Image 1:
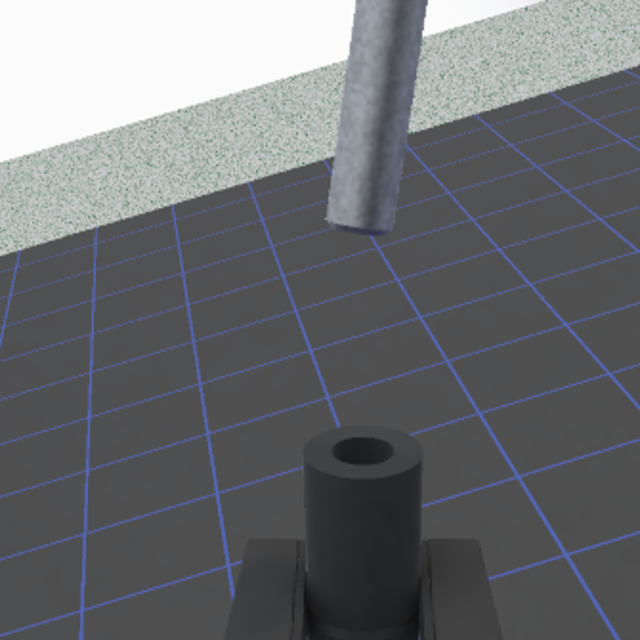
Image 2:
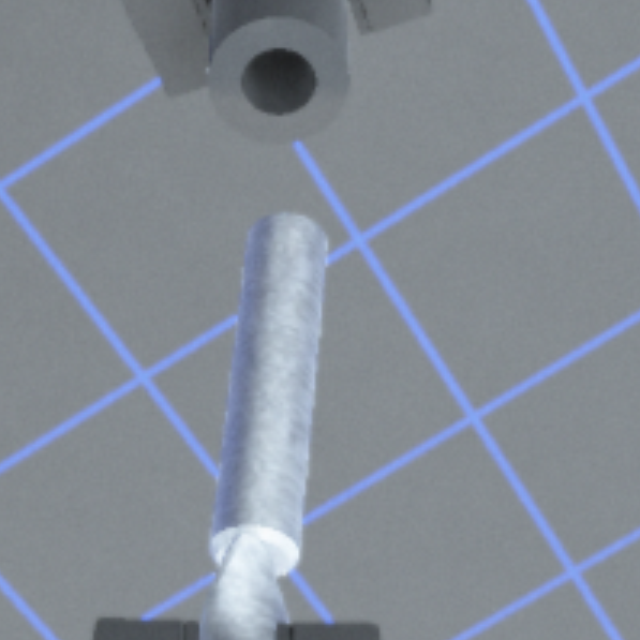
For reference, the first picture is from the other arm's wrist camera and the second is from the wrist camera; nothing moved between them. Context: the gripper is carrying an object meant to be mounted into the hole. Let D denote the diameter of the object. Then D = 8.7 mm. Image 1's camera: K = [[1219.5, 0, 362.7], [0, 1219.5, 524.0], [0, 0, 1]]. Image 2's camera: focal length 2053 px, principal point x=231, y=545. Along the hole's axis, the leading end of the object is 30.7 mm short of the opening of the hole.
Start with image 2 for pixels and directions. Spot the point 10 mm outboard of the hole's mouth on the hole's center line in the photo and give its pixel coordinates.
x=278, y=126

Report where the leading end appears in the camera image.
x=287, y=235

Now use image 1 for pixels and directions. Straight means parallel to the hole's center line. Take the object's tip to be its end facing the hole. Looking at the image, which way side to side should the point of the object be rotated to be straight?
Right

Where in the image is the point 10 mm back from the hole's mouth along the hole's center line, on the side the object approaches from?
x=362, y=384

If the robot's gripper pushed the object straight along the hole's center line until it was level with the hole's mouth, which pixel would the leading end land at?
x=359, y=446

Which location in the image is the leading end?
x=358, y=231

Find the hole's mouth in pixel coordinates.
x=362, y=450

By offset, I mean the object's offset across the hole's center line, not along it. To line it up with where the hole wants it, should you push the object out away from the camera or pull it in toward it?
Pull in

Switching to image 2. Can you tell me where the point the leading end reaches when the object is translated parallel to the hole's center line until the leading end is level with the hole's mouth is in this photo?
x=286, y=90

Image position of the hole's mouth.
x=278, y=82

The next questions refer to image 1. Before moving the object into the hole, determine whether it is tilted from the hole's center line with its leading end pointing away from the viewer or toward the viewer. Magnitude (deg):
Toward, 10°

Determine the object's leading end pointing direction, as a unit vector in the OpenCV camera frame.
[-0.15, 0.93, 0.33]

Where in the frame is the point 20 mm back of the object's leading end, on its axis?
x=382, y=65

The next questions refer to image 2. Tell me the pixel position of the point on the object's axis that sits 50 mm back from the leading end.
x=246, y=625

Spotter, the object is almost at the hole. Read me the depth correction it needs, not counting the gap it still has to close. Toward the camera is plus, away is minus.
+1 mm

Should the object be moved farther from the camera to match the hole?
No

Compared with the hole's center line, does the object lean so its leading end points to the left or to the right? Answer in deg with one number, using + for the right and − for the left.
+5

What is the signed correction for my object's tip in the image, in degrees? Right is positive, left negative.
-5°
